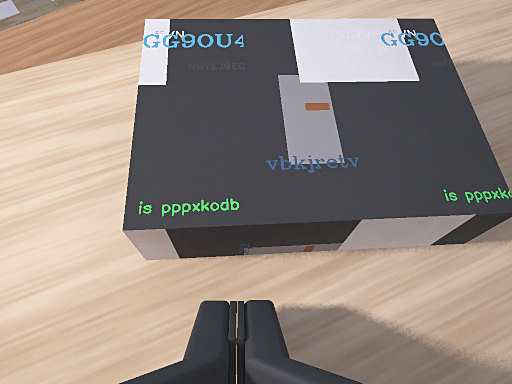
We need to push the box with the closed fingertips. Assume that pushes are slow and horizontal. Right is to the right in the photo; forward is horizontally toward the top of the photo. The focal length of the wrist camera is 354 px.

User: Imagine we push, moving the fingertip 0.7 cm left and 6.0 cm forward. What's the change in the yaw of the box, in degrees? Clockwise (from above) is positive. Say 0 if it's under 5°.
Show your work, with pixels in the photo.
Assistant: The push goes from (236, 322) to (224, 165).
In the photo, it goes mostly up.
The center of mass is at (301, 129). Projected to the push's height, it's at (299, 137).
The push's line passes left of the center of mass.
Pushing up, left of the center of mass, turns it clockwise.
Answer: 20

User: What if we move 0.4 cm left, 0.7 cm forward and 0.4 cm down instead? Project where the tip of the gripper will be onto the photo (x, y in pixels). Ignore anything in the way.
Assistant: (224, 303)

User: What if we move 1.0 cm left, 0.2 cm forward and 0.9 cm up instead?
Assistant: (204, 310)

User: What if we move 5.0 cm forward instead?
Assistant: (240, 187)

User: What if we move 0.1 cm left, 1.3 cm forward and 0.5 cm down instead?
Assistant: (235, 286)
